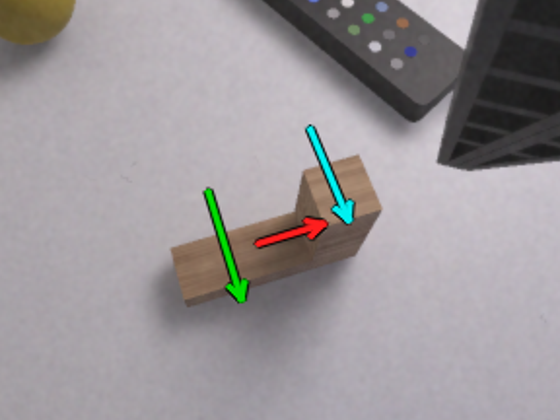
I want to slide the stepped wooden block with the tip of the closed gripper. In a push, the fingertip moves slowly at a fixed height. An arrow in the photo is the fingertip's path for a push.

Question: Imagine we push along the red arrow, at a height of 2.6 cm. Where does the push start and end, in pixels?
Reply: From (258, 243) to (323, 224)

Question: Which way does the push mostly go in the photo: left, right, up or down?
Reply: right

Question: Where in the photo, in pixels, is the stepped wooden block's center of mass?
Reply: (295, 234)

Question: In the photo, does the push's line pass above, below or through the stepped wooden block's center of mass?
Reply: Through it

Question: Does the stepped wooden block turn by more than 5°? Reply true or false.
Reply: false
